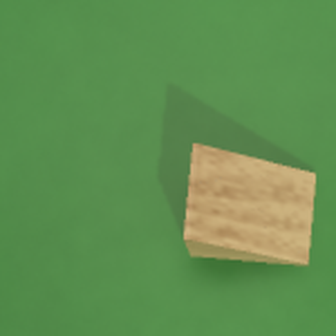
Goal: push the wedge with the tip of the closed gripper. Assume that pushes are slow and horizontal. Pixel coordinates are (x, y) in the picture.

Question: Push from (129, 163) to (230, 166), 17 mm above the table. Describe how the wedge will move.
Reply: It slides, and turns clockwise by about 35° (seen from above).

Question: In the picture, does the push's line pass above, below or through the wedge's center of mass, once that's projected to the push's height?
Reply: Above it

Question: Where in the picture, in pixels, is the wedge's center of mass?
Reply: (236, 207)
